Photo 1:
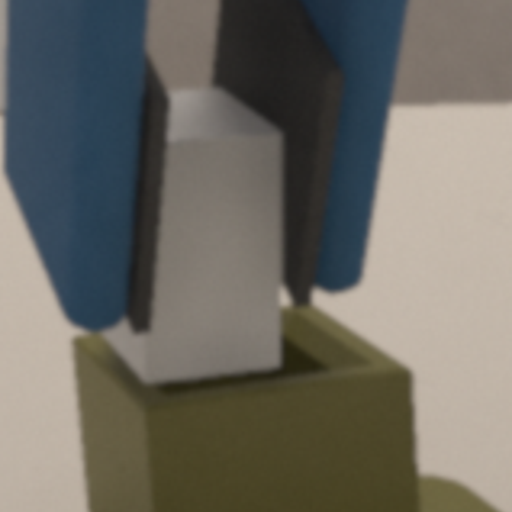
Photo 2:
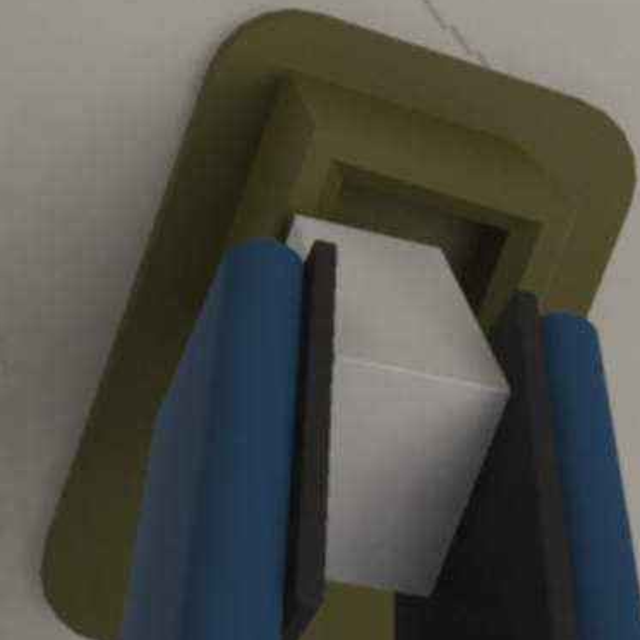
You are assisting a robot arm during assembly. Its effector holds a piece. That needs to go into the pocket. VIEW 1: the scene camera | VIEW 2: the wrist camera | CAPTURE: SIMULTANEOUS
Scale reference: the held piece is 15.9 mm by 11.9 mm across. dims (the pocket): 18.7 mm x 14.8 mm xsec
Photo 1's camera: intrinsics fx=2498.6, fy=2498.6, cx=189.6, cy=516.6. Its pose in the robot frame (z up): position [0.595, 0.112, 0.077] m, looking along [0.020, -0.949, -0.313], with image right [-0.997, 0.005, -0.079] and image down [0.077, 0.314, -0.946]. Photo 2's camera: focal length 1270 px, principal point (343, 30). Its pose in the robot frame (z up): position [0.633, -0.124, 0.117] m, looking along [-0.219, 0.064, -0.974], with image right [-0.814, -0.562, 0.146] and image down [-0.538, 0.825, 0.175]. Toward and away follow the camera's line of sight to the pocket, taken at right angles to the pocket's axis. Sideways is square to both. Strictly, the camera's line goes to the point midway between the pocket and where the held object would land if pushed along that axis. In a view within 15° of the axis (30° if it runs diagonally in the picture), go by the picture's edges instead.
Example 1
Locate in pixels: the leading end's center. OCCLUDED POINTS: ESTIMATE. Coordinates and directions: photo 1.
(184, 346)
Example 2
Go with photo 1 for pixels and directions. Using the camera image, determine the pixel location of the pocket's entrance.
(233, 350)
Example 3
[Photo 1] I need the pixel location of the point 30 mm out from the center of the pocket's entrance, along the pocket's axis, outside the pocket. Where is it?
(207, 4)
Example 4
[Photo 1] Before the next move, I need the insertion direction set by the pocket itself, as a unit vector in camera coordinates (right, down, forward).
[0.08, 0.95, 0.31]
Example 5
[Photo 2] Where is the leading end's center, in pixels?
(337, 320)
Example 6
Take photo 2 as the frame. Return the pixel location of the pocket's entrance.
(392, 319)
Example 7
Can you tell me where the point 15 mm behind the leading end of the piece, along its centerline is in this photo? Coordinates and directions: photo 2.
(369, 431)
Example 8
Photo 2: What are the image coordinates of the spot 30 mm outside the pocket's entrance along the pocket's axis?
(488, 526)
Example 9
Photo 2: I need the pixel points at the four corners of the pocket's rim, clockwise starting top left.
(345, 186), (516, 238), (436, 446), (268, 401)
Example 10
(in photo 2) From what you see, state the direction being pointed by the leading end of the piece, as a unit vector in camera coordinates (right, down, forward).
[-0.15, -0.29, 0.95]
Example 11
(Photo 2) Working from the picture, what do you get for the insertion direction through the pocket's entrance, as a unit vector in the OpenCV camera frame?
[-0.15, -0.17, 0.97]
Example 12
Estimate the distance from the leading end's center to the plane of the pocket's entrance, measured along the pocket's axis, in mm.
1.2
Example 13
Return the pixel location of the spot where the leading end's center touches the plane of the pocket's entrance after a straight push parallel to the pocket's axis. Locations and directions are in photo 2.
(335, 314)
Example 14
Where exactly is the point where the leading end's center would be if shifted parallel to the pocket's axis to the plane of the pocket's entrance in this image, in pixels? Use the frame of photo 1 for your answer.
(185, 360)
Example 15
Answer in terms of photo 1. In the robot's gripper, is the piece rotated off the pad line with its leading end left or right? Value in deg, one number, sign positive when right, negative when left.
-2.8
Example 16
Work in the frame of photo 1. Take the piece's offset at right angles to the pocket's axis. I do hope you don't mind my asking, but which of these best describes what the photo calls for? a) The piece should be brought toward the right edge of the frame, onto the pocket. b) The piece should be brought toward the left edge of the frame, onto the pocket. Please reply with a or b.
a
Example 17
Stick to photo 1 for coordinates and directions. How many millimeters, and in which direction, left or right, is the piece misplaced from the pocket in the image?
4.3 mm, left
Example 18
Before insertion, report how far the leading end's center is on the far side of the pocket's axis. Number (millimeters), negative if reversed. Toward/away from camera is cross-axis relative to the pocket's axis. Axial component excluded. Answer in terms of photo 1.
-2.0
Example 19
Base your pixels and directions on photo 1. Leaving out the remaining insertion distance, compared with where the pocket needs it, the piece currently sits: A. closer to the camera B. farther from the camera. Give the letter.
A
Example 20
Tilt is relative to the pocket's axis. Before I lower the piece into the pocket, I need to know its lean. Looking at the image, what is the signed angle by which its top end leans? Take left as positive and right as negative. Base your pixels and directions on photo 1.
-4.0°
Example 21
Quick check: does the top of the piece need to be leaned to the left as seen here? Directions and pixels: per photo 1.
Yes.
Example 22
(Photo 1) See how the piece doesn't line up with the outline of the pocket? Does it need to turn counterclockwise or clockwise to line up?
clockwise
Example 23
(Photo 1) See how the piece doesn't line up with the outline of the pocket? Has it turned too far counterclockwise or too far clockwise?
counterclockwise
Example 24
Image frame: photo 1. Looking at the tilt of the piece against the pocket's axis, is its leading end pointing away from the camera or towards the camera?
away
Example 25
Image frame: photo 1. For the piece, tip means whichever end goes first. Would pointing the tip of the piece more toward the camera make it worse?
No
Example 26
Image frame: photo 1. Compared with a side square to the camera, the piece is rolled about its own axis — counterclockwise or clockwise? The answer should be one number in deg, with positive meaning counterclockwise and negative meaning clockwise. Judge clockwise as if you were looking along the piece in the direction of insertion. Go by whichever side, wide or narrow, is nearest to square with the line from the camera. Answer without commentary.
+17.7
